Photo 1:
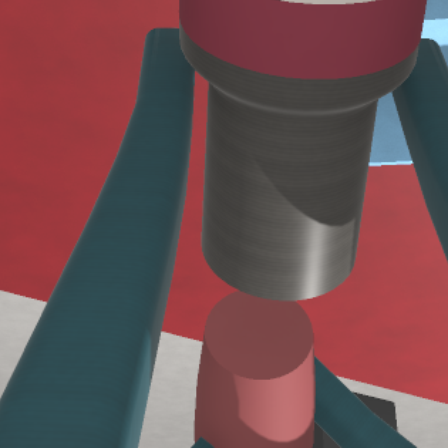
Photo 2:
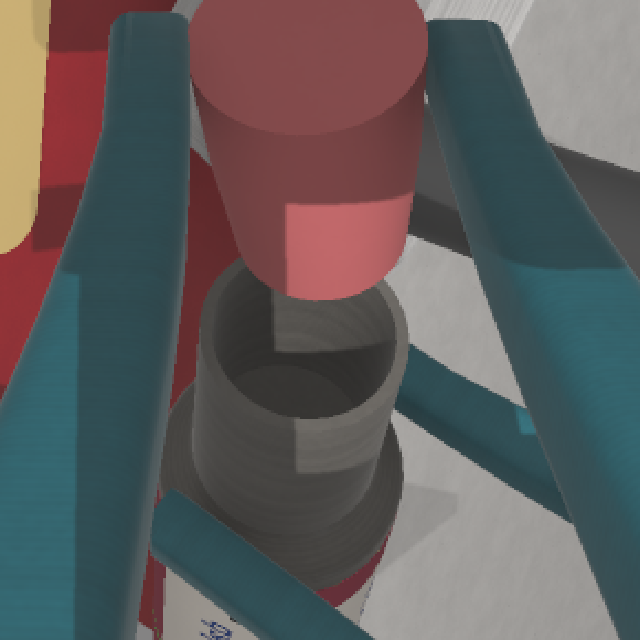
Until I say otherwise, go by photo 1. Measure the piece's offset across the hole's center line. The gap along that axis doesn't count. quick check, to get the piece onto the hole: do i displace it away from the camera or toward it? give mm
toward the camera, 0.8 mm

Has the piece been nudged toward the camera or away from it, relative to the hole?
Away from it

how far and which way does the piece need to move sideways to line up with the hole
1.7 mm right

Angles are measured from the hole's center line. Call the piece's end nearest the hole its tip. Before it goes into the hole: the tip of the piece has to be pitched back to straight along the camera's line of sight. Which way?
Away from the lens
